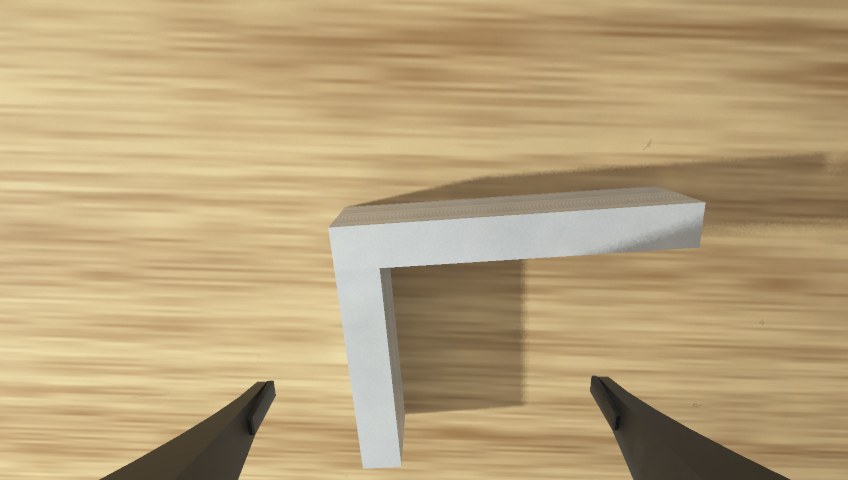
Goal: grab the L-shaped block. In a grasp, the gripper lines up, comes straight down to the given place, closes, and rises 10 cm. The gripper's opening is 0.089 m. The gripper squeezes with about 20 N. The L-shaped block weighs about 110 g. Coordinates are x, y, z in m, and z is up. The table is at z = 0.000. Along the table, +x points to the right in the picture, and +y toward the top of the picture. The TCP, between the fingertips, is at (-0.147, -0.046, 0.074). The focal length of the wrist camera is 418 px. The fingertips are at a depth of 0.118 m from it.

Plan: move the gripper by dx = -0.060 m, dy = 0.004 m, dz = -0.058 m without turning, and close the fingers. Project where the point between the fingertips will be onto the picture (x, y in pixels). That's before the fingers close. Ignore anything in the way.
(286, 288)

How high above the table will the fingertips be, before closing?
0.015 m

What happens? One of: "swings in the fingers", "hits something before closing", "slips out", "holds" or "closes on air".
holds

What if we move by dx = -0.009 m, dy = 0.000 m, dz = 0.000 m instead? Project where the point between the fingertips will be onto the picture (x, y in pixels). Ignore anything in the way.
(398, 385)

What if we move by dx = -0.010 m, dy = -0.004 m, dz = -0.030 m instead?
(401, 341)

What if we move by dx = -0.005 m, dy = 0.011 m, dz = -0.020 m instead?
(417, 315)

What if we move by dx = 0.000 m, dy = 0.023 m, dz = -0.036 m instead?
(431, 262)
